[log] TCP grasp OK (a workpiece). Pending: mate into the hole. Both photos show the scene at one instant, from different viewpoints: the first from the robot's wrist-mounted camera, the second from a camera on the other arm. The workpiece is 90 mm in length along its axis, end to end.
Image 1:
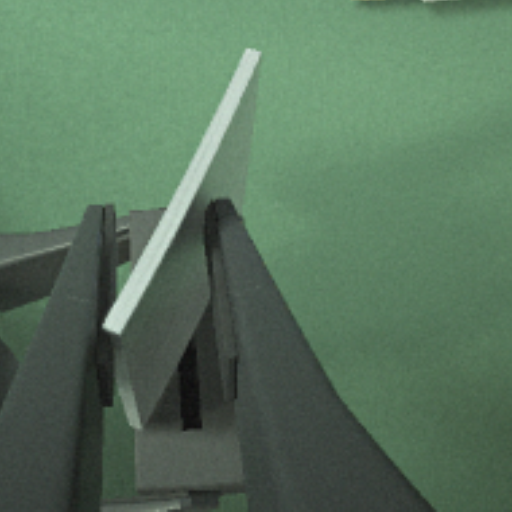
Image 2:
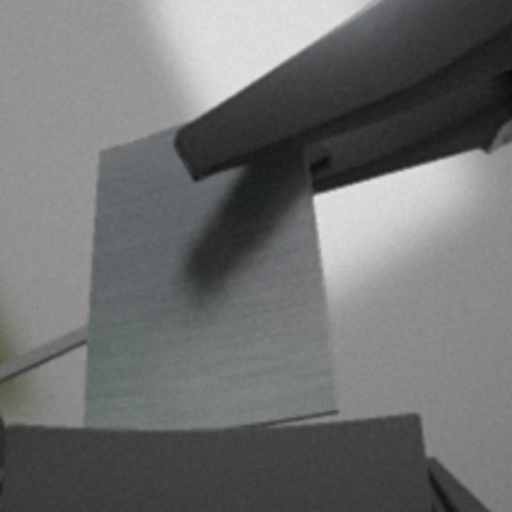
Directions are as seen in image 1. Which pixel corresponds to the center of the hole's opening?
(184,320)

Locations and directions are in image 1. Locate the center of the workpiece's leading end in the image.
(188,328)

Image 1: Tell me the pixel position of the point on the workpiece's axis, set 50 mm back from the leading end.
(191,262)

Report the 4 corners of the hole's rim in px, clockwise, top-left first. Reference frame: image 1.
(169,220), (186,219), (202,429), (181,430)

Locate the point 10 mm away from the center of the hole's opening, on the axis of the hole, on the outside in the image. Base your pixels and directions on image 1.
(185,309)

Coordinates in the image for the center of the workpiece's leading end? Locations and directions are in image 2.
(202,433)

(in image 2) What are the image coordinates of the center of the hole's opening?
(187,439)

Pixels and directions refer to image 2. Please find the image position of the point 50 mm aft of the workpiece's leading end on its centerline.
(196,244)

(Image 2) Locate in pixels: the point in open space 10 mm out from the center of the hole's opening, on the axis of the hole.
(187,399)

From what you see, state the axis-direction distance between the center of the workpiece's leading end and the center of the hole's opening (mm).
1.7 mm

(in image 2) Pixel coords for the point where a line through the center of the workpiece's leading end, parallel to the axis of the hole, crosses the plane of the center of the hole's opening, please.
(202,440)

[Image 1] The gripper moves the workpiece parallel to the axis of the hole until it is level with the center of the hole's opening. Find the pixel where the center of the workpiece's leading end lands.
(188,330)

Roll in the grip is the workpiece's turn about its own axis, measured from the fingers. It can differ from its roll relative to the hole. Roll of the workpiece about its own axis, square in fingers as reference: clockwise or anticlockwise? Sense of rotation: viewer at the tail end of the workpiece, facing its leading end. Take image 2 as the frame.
Clockwise

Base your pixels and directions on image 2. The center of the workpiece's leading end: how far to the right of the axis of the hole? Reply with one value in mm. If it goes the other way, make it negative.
3.3

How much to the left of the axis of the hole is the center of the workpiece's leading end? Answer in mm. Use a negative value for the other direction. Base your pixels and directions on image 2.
-3.3

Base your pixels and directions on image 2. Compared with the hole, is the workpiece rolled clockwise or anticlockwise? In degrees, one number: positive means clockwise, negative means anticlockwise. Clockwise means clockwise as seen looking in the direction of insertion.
26

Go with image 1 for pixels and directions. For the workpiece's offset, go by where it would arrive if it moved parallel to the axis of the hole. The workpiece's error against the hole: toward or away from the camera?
Toward

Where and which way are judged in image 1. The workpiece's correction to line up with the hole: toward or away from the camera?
Away

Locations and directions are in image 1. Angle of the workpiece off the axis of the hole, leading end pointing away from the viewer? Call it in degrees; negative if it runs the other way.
-1
